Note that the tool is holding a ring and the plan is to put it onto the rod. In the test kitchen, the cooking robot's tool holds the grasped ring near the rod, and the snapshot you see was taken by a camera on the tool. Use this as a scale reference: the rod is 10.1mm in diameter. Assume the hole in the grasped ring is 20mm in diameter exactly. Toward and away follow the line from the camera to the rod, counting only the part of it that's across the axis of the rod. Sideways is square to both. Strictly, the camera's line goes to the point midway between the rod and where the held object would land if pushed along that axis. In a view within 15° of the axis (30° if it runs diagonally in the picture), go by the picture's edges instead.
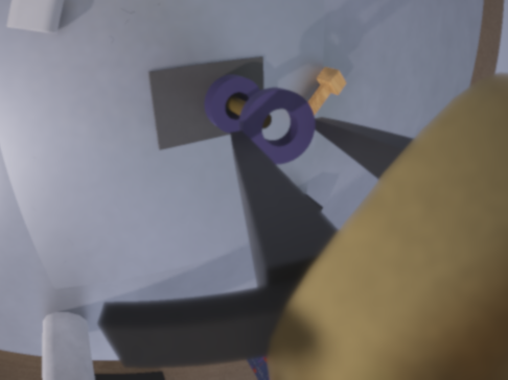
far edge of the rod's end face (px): (270, 124)
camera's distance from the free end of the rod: 17.0 cm
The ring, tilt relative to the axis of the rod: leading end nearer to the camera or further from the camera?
further
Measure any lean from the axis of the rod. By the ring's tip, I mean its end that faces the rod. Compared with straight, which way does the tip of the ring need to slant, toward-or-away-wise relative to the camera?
Toward the camera
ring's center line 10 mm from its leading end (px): (278, 126)
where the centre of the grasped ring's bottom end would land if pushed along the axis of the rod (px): (265, 118)
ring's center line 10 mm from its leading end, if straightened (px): (284, 128)
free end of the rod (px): (264, 120)
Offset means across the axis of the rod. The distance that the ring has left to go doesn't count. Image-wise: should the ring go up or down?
Down
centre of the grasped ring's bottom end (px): (273, 123)
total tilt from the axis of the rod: 19.5°
